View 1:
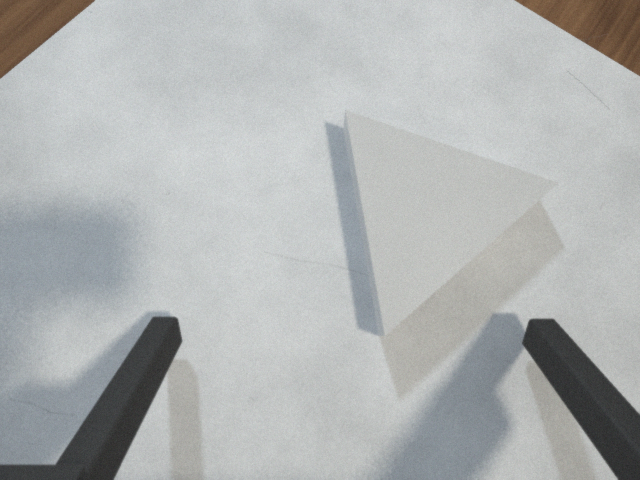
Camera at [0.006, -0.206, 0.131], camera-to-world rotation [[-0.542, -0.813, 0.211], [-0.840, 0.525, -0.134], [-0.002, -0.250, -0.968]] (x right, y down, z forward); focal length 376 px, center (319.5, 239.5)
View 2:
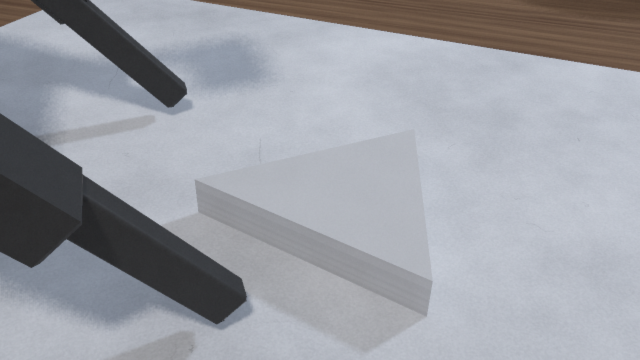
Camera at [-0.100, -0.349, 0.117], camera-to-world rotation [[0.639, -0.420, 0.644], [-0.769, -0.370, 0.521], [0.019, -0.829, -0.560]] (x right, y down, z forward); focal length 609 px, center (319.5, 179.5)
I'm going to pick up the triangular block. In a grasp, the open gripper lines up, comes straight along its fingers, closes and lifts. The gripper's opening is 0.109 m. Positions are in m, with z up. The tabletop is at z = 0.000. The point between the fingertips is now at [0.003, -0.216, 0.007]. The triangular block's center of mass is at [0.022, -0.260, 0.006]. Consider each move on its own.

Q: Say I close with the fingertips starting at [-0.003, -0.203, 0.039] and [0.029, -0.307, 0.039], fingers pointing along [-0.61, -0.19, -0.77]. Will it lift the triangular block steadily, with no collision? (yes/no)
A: no

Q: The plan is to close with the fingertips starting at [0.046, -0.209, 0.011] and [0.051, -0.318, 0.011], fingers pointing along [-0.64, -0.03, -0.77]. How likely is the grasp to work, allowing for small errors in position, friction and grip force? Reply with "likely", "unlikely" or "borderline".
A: borderline
